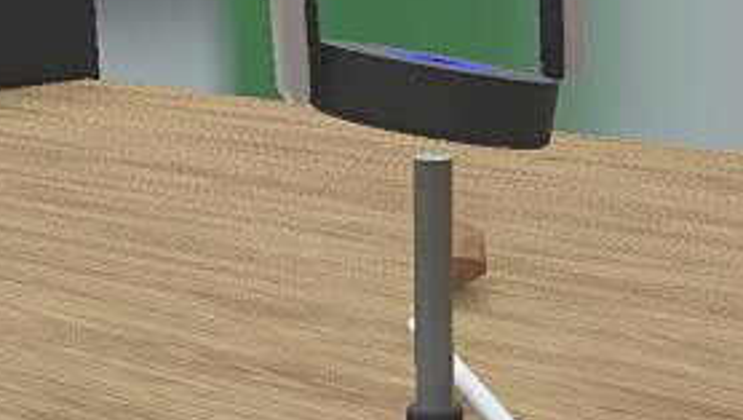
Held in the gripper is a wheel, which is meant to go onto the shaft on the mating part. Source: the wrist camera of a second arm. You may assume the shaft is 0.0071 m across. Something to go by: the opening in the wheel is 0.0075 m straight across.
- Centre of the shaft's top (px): x=433, y=156
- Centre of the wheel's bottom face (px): x=430, y=127
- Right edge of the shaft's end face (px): x=453, y=156
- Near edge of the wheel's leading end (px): x=431, y=139
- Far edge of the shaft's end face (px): x=433, y=153
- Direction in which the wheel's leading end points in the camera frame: [-0.17, 0.96, 0.21]
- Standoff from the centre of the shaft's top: 9 mm
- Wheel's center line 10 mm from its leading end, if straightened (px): x=429, y=63
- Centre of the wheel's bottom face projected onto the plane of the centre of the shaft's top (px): x=430, y=183
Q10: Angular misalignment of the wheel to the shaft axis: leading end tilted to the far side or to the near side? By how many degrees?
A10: Near side, 4°
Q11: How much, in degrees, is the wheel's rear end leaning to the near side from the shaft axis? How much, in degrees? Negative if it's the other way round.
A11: -4
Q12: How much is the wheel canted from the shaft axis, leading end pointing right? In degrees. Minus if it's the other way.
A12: -9
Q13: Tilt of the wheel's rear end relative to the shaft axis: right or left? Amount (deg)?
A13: Right, 9°
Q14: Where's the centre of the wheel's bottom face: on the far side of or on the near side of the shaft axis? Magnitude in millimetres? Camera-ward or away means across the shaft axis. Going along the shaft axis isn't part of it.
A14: Can't tell exactly from this view: probably between 31 mm to the near side and 19 mm to the near side. A closer look or another angle would help.
